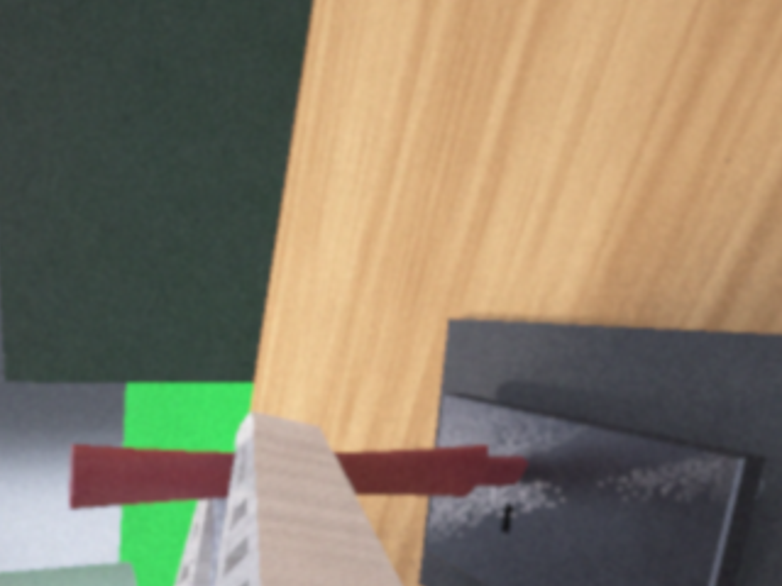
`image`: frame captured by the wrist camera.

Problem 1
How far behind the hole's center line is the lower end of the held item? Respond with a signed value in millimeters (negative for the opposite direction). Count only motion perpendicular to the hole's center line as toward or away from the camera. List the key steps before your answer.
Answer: Tip at [519, 470], hole at [507, 518]
Gap along the axis ≈ 0.4 mm
Pushed straight in, it lands at [521, 470]
Its miss has a component of 17.7 px toward the viewer
Scale that way ≈ 3.58 px/mm
Offset = 17.7 / 3.58 = 4.9 mm
Final answer: -4.9
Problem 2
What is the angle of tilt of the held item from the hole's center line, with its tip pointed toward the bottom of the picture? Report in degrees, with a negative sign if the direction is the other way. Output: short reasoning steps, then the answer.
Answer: Tip at [519, 470]
50 mm back along its center line: [274, 474]
If it were straight, that would be at [273, 483]
The difference has a component of 8.0 px toward the top of the picture
At about 6.07 px/mm, that's 8.0 / 6.07 = 1.3 mm
Its tail end leans asin(1.3 / 50) = 1° that way, so its tip points toward the bottom of the picture
Final answer: 1
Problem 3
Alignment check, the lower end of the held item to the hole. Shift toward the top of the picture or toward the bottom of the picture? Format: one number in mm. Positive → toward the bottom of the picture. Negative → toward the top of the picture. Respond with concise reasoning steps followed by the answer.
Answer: Tip at [519, 470], hole at [507, 518]
Gap along the axis ≈ 0.4 mm
Pushed straight in, it lands at [521, 470]
Its miss has a component of 46.8 px toward the top of the picture
Scale that way ≈ 5.18 px/mm
Offset = 46.8 / 5.18 = 9.0 mm
Final answer: 9.0
